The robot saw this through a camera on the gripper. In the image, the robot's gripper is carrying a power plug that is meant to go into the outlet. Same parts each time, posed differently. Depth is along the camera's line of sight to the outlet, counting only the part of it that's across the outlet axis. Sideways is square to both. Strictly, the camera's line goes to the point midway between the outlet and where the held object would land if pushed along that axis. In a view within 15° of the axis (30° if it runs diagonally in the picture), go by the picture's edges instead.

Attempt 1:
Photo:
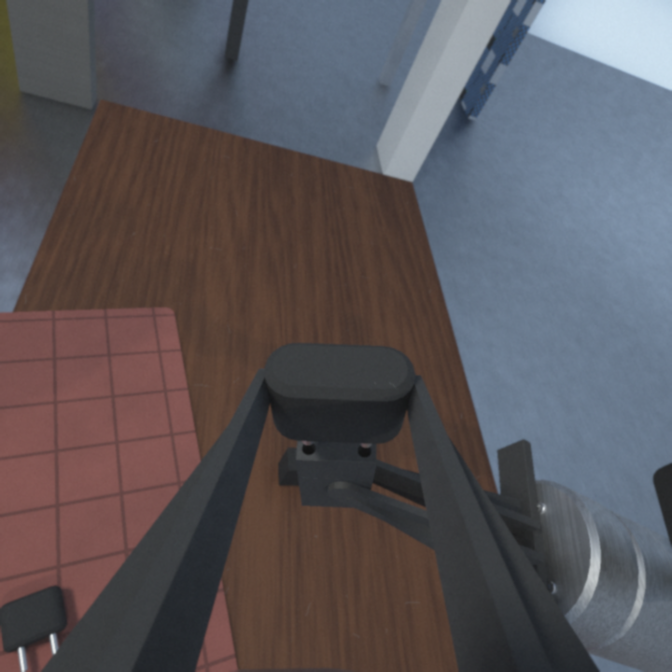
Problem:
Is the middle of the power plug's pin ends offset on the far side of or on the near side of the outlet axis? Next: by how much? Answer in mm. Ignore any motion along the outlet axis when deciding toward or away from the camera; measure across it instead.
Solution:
0 mm
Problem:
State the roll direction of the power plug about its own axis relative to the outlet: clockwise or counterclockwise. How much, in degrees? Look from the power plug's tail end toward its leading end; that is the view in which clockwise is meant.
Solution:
0°
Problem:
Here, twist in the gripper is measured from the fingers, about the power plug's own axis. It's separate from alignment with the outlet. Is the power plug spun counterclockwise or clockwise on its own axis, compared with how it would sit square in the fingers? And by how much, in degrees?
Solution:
0°
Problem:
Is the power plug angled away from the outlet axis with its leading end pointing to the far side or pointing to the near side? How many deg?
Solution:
0°
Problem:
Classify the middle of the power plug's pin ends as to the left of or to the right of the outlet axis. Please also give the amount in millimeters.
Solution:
0 mm

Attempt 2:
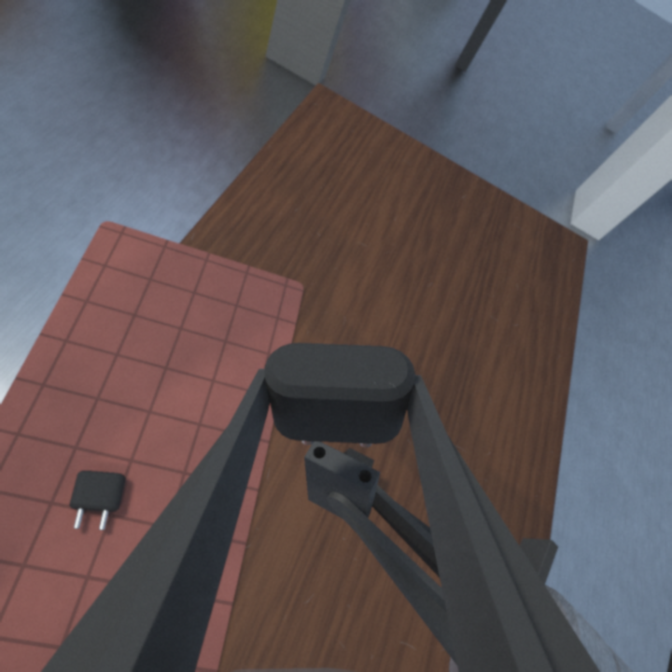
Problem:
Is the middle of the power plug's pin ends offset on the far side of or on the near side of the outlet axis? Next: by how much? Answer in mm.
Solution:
near side, 1 mm
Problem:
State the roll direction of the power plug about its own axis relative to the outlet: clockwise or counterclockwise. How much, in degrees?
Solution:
counterclockwise, 26°
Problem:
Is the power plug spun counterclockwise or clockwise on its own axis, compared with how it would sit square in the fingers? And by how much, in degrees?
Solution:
0°
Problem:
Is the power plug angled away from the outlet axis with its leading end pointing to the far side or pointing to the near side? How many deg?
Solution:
0°
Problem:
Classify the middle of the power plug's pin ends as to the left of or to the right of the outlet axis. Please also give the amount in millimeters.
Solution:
left, 2 mm

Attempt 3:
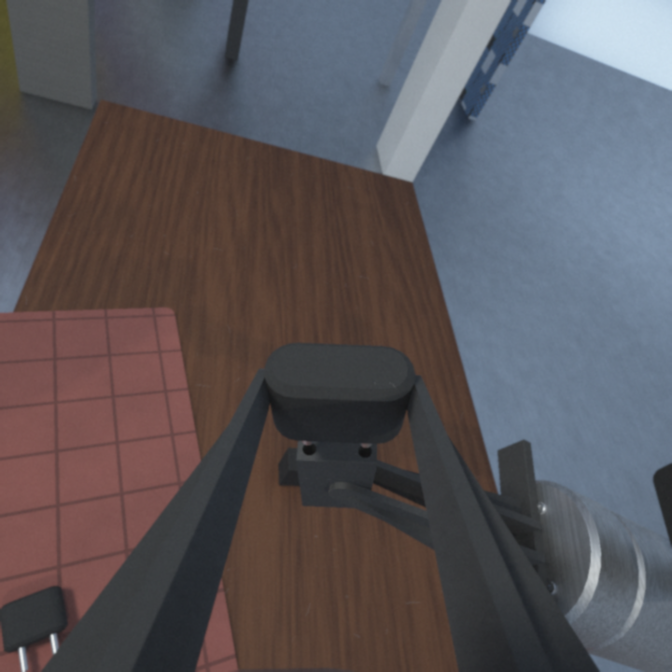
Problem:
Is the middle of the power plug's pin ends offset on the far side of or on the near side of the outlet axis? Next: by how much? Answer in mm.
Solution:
0 mm
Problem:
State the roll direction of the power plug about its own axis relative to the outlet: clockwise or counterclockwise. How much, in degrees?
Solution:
0°
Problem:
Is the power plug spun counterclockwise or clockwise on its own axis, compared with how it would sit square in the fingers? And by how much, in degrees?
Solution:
0°
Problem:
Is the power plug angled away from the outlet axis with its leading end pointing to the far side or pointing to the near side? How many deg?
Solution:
0°
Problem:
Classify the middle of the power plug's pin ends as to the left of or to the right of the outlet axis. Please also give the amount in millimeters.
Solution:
0 mm

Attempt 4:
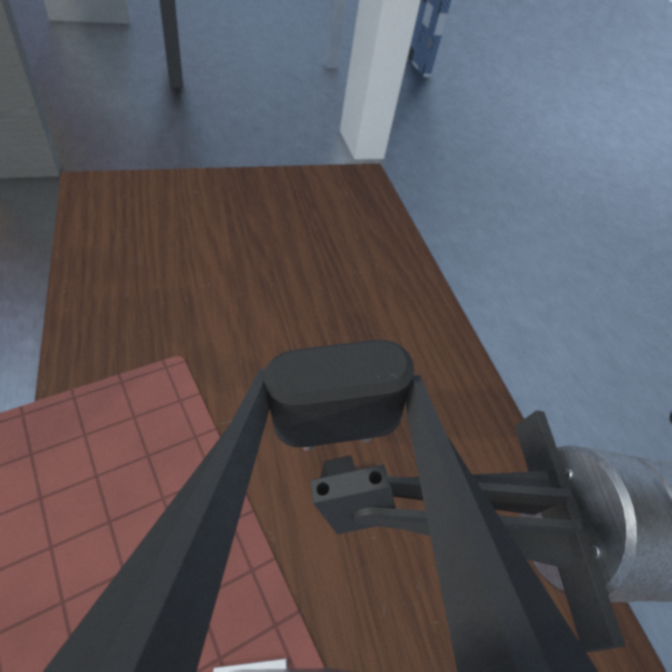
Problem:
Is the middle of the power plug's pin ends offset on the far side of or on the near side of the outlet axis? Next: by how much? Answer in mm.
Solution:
far side, 8 mm
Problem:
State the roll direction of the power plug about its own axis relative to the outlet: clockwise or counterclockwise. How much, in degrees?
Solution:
0°
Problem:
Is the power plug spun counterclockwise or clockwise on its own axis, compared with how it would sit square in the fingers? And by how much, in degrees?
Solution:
counterclockwise, 11°

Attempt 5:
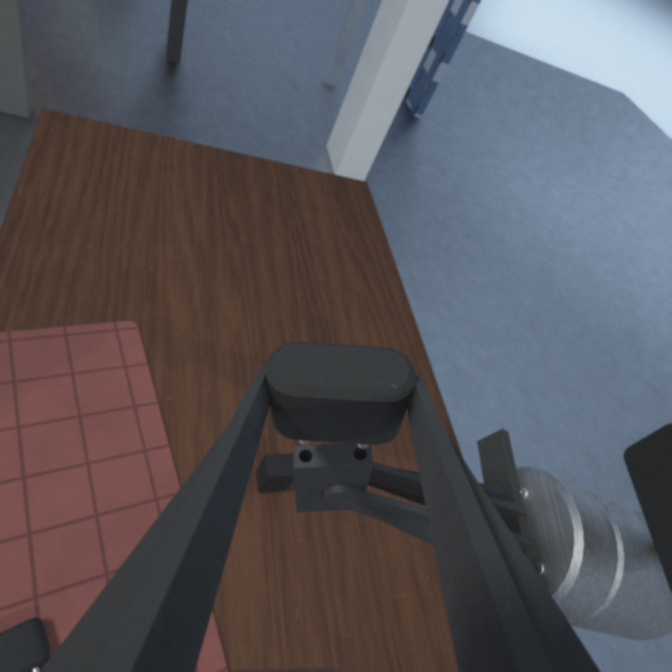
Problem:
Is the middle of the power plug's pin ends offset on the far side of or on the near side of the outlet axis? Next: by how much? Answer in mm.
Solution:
0 mm
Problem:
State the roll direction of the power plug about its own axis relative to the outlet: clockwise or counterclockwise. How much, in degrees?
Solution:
clockwise, 6°
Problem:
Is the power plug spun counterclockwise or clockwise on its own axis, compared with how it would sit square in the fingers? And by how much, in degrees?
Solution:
clockwise, 1°
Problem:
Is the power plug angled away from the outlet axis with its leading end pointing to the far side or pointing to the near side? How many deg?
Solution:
0°
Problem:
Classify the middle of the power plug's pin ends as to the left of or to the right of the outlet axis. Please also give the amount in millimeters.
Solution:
0 mm

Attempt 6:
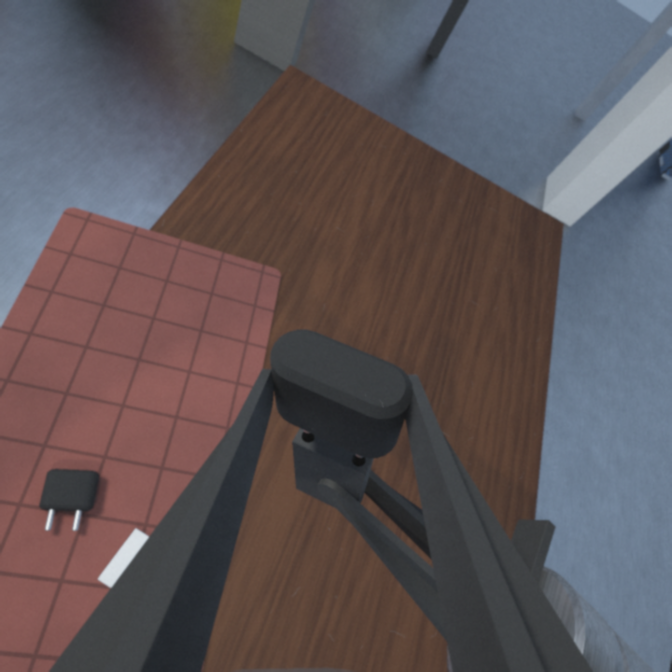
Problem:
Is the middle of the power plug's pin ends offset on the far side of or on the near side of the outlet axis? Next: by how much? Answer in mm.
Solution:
0 mm
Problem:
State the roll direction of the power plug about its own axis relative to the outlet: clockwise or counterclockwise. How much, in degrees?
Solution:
0°
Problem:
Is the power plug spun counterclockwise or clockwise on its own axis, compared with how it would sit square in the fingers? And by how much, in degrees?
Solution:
clockwise, 23°
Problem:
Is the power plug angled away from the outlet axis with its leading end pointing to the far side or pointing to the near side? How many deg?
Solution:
0°
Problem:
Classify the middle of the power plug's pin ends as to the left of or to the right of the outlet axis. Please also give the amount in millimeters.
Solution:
0 mm

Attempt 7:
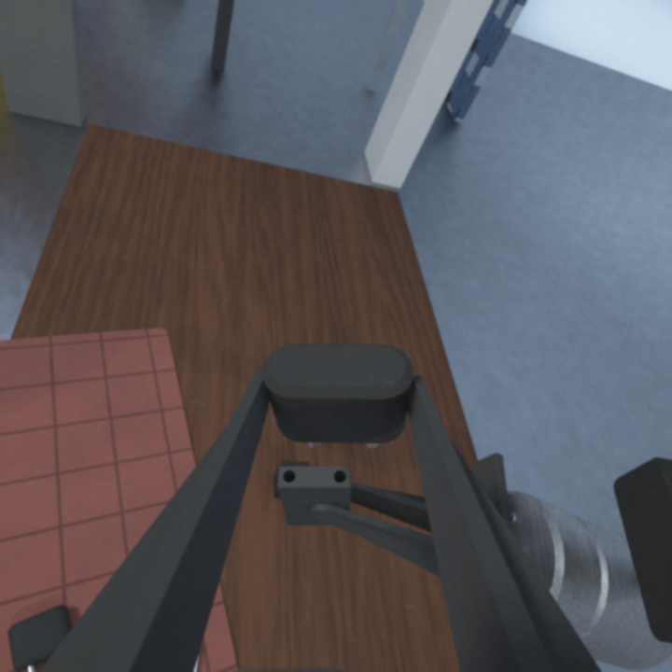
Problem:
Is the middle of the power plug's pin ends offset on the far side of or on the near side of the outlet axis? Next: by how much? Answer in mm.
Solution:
0 mm
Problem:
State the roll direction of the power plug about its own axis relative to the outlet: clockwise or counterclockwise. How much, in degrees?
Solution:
clockwise, 2°
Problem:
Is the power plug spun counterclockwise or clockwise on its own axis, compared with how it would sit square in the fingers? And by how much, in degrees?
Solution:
0°
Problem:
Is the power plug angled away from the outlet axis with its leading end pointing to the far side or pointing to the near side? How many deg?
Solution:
near side, 1°
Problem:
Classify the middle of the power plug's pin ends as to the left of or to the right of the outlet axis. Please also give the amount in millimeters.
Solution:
right, 10 mm

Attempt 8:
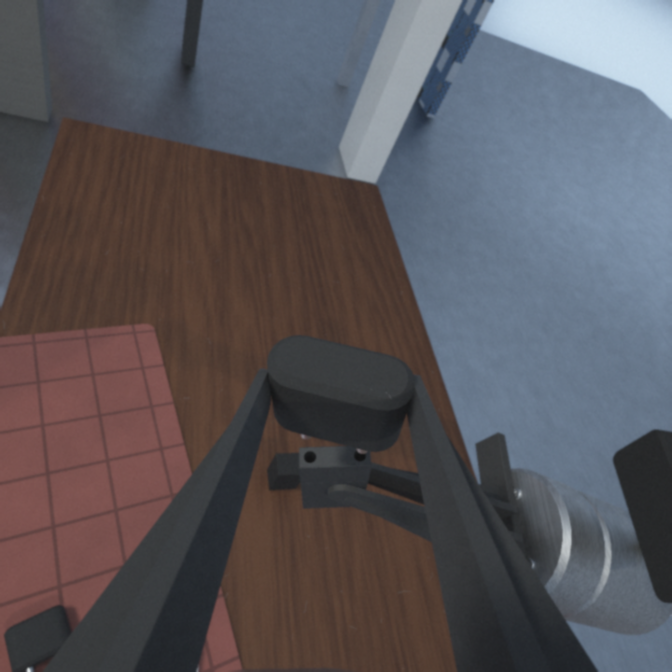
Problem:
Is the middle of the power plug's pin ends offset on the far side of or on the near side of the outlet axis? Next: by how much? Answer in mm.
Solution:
near side, 6 mm
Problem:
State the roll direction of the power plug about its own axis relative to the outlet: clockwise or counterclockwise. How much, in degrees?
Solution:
clockwise, 17°
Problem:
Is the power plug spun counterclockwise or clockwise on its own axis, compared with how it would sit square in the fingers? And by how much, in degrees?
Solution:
clockwise, 12°
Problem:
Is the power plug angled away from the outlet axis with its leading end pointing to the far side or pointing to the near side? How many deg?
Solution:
0°
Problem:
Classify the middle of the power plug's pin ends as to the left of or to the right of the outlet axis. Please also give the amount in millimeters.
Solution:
left, 1 mm
